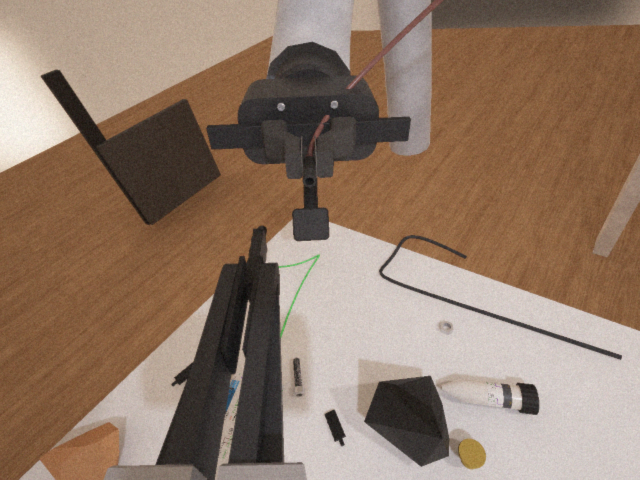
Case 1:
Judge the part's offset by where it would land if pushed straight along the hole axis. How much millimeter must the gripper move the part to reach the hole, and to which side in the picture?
20.1 mm to the right
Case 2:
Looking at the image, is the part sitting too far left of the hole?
Yes
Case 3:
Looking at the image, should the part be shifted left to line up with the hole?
No
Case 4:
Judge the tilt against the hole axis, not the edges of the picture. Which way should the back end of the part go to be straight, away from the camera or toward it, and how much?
Toward the camera, 5 degrees.
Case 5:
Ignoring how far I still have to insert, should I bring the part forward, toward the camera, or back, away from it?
I should bring it back.
